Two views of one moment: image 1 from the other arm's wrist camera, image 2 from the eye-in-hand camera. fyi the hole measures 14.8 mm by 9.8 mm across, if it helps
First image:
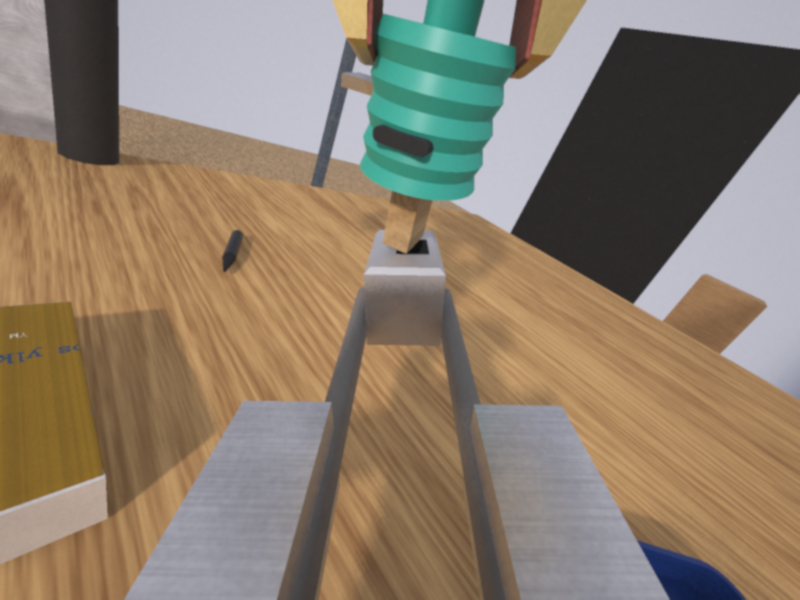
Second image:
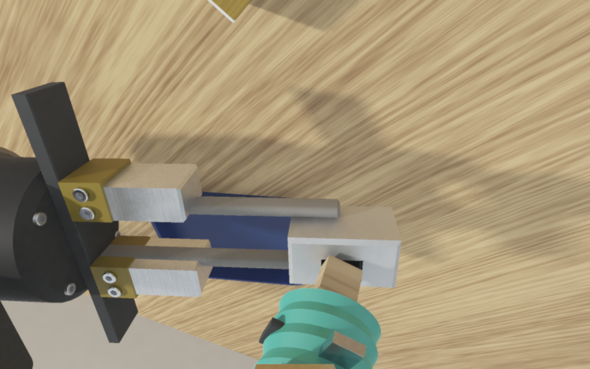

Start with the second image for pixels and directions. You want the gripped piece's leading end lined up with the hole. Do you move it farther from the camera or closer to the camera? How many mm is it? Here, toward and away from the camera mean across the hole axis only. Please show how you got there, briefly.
The second image: tip at (341, 268), hole at (341, 270)
The first image: tip at (403, 240), hole at (412, 246)
Let g be the gap along the axis, d the offset away from the second image's camera, and s the offset to the right in the second image
s ≈ 0.1 mm
In the second image it looks -0.9 mm out along the axis: 0.66 g + 0.75 d = -0.9
In the first image it looks 1.8 mm out along the axis: 0.95 g + 0.03 d + 0.31 s = 1.8
Solving: g = 2.0 mm, d = -2.9 mm
Final answer: farther, 2.9 mm
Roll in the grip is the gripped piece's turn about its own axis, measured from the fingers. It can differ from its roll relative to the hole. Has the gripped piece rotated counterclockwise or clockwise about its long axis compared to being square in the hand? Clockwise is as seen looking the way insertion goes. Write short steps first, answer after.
Across its tip, its midline runs from (325, 260) to (357, 275)
Square in the fingers, that would run from (324, 264) to (359, 272)
So it's rolled about 21° clockwise
Final answer: clockwise
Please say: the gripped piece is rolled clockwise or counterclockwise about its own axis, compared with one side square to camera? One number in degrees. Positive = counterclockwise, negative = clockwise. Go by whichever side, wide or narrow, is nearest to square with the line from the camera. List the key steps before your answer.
Across its tip, its midline runs from (325, 260) to (357, 275)
Square to the camera, that would run from (324, 263) to (358, 273)
So it's rolled about 15° clockwise
Final answer: -15
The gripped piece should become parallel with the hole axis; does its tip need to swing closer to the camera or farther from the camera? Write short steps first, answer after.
If it were straight, the gripped piece would be seen about 41° from end-on
It's seen about 52° from end-on
Its back end leans 52 - 41 = 11° farther from the camera, so its tip points closer to the camera
Final answer: farther
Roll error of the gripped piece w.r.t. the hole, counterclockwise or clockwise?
clockwise
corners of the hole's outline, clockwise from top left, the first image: (397, 239), (426, 239), (429, 254), (396, 254)
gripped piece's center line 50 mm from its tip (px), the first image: (447, 44)
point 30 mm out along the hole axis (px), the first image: (415, 141)
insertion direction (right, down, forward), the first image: [-0.01, 0.90, 0.44]
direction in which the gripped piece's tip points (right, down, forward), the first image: [-0.19, 0.76, 0.62]
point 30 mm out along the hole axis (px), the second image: (344, 341)
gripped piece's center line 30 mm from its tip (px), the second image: (321, 348)
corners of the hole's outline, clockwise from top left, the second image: (321, 259), (363, 260), (361, 281), (321, 280)
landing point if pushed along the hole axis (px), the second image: (341, 264)
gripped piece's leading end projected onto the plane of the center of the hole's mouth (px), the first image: (403, 246)
